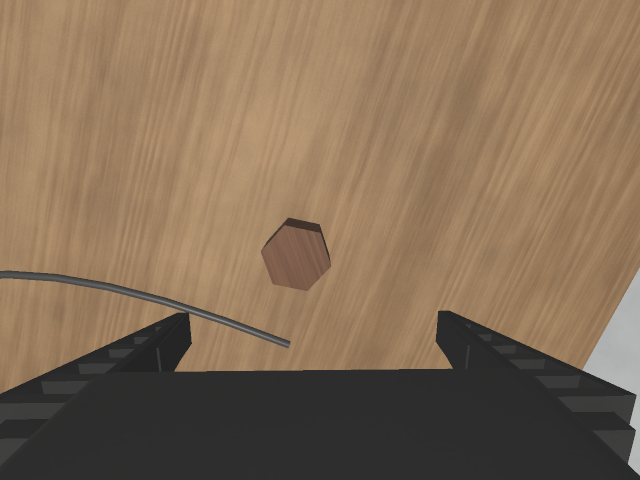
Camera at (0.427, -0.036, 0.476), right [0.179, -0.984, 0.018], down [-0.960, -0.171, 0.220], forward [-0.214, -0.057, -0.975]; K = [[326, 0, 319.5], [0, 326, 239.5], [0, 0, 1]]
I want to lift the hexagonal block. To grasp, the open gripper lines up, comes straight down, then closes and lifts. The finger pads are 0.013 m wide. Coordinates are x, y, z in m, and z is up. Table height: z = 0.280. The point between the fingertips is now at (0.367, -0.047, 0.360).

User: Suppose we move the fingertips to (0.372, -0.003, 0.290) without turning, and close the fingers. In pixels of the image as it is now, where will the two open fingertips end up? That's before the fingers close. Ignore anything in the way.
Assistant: (160, 250) and (322, 249)

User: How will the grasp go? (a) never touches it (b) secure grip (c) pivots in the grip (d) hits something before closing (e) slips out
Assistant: d
